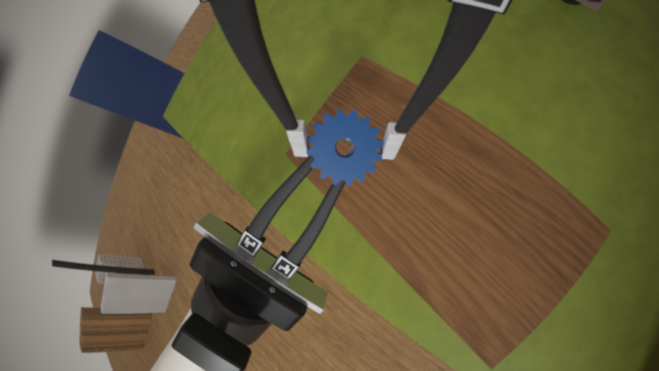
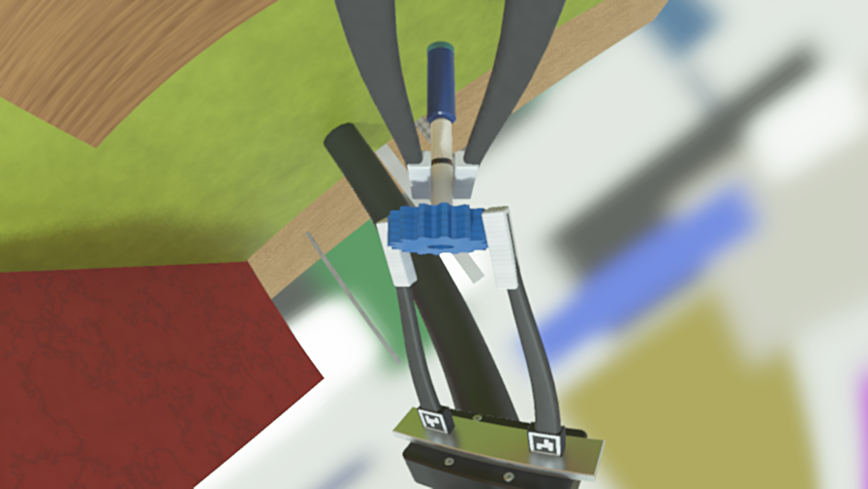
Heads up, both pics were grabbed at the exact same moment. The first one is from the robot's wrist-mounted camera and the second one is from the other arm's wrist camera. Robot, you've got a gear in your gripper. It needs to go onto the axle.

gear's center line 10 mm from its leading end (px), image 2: [440, 242]
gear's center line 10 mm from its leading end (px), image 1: [344, 147]
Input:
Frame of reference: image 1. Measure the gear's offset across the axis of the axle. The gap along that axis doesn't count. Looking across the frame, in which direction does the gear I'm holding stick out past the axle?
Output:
To the left.
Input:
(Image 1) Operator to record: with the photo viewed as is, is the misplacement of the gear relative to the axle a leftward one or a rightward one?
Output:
Leftward
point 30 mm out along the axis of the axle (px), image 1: [349, 140]
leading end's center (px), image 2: [440, 217]
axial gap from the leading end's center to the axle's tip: 0.9 mm
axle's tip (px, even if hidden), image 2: [442, 218]
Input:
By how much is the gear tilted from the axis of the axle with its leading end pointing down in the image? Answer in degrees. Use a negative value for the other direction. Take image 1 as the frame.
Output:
0
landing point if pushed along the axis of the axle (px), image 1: [345, 145]
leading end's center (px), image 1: [345, 146]
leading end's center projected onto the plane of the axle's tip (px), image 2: [440, 214]
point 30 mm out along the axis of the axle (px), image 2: [442, 293]
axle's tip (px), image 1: [350, 136]
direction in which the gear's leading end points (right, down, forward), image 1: [0.09, -0.23, 0.97]
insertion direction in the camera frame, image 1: [0.09, -0.23, 0.97]
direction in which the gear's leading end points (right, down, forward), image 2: [0.00, -0.99, 0.16]
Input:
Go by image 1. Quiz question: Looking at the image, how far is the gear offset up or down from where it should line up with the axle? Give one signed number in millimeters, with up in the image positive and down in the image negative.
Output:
-5.1 mm
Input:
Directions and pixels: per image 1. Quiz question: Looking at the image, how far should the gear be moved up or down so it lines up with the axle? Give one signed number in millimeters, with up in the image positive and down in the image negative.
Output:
+5.1 mm
